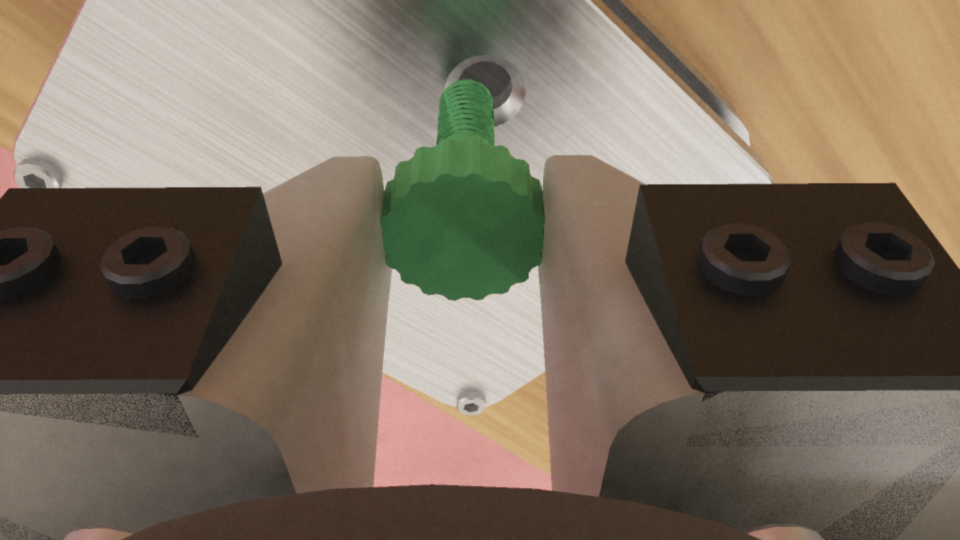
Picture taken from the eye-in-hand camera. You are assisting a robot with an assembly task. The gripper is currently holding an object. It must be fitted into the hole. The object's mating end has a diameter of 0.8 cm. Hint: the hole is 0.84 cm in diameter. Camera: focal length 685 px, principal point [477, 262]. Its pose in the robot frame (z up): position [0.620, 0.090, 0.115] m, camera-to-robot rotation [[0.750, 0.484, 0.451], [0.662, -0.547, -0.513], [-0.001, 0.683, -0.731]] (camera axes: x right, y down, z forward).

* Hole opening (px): [485, 92]
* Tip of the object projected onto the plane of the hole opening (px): [466, 89]
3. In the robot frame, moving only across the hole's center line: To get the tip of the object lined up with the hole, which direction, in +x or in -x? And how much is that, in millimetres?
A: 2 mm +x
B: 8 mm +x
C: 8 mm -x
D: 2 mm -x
A
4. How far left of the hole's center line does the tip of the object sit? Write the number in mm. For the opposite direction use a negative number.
3
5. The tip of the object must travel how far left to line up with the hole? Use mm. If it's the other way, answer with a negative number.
-3
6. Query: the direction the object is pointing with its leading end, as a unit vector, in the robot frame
[0.00, 0.00, -1.00]
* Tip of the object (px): [466, 102]
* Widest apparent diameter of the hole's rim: 55 px
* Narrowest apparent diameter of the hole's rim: 49 px
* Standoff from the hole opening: 4 mm
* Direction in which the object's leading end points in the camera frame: [0.00, -0.68, 0.73]
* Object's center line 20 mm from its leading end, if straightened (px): [464, 185]
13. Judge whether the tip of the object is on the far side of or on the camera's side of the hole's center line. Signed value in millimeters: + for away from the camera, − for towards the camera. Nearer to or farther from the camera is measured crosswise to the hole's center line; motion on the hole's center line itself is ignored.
-1
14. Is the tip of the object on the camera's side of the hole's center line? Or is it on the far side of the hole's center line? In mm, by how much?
1 mm to the camera's side
